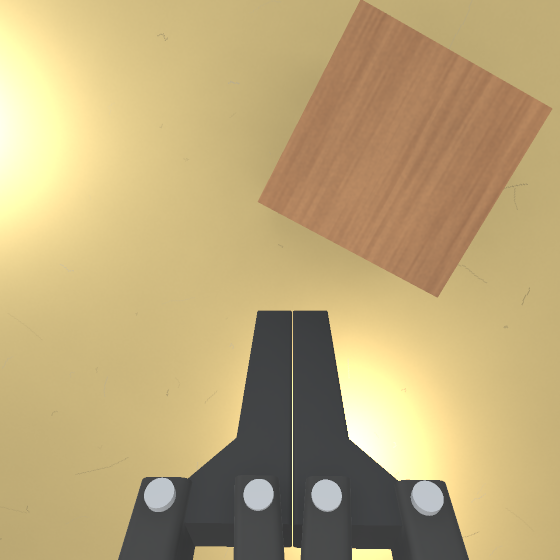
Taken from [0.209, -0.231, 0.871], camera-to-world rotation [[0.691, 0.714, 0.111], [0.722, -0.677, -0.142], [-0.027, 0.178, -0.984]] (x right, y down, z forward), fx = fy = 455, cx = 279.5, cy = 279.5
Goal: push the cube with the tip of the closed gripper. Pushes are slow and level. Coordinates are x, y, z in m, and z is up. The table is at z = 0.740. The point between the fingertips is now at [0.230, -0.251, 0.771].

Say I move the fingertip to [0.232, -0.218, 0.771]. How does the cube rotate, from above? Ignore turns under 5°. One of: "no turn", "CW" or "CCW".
CCW

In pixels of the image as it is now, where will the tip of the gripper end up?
[409, 236]

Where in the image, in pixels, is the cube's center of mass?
[380, 164]

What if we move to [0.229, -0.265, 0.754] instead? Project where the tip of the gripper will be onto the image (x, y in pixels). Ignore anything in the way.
[253, 341]

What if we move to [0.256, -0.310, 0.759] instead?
[202, 520]
